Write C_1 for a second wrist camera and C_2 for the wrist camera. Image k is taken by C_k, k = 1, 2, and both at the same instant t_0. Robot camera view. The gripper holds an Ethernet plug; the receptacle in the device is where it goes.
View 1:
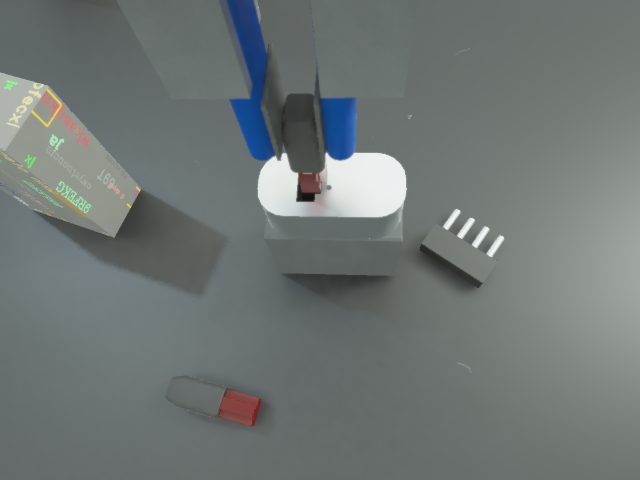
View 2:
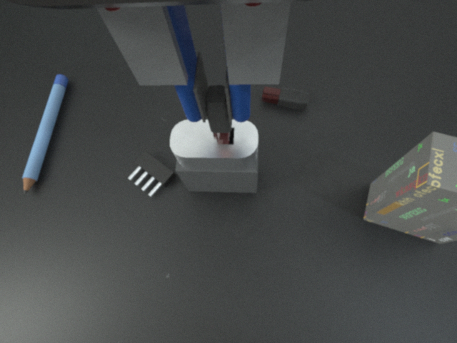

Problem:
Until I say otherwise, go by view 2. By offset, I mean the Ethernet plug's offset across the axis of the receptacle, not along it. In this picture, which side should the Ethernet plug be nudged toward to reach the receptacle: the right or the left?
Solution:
It should be nudged toward the right.

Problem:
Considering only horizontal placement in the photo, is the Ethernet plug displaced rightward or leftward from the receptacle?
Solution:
It's displaced leftward.

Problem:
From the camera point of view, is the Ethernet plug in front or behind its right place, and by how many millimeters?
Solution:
In front, 1.4 mm

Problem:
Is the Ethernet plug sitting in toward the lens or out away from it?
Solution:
in
